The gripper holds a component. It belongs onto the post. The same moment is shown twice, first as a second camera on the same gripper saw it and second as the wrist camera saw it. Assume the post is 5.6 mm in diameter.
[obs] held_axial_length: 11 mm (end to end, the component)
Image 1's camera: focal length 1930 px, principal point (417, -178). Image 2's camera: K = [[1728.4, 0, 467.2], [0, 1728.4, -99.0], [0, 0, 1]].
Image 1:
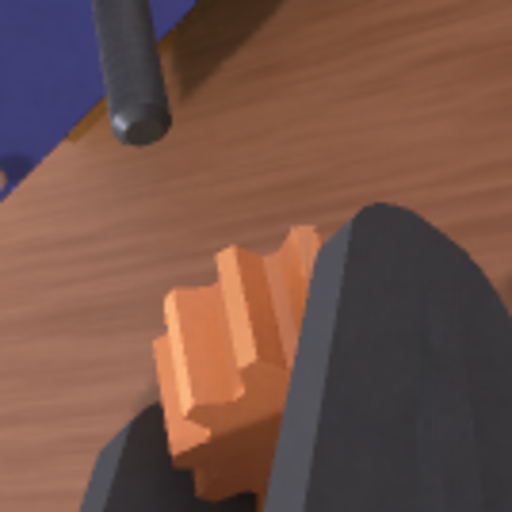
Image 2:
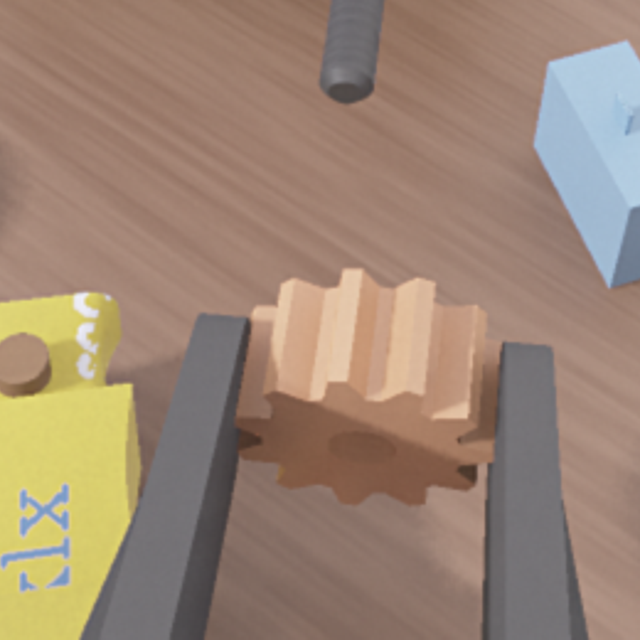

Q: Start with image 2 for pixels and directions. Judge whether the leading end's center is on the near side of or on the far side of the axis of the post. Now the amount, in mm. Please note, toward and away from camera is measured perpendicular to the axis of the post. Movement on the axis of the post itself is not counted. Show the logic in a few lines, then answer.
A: Image 2: leading end at (375, 337), post at (345, 93)
Image 1: leading end at (292, 316), post at (143, 132)
Let g be the gap along the axis, d the offset away from image 2's camera, and s the offset to the right in image 2
s ≈ 5.8 mm
In image 2 it looks 22.5 mm out along the axis: 0.78 g + 0.62 d - 0.01 s = 22.5
In image 1 it looks 9.6 mm across the axis (right is positive): 0.68 d + 0.73 s = 9.6
Solving: g = 22.6 mm, d = 7.9 mm
Answer: far side, 7.9 mm
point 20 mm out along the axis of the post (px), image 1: (173, 304)
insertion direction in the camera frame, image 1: [-0.24, -0.60, 0.76]
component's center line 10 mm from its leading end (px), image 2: (363, 436)
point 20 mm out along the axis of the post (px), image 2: (322, 262)
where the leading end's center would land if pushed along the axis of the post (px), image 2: (396, 146)
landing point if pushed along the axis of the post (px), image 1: (247, 125)
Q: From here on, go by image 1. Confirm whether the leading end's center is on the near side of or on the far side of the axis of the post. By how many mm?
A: far side, 2.2 mm
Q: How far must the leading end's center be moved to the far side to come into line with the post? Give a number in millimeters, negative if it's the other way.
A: -2.2
